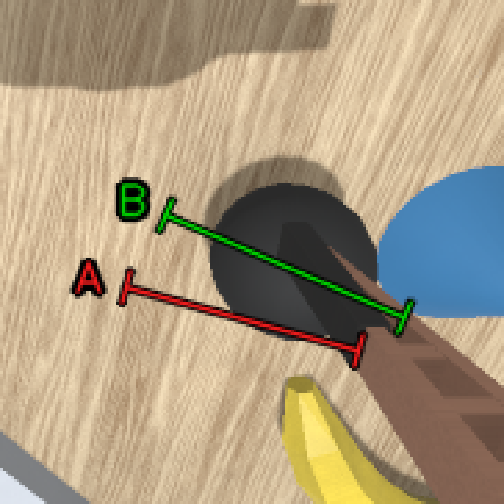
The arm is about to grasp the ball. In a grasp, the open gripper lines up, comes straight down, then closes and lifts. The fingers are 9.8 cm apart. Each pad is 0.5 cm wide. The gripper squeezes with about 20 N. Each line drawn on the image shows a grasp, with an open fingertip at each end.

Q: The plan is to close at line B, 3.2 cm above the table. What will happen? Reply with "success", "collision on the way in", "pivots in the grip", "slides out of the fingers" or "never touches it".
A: success
